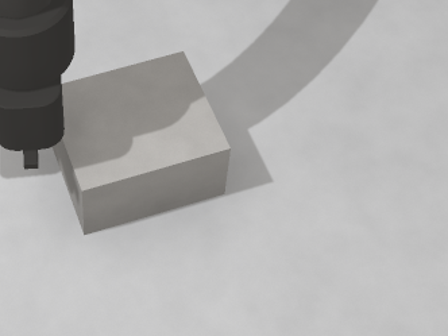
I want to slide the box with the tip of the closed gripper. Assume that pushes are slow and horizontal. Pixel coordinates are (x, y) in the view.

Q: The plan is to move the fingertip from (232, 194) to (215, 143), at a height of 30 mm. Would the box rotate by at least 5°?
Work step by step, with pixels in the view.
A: In the view, it goes mostly up.
The center of mass is at (134, 141).
The push's line passes right of the center of mass.
Pushing up, right of the center of mass, turns it counterclockwise.
Answer: Yes
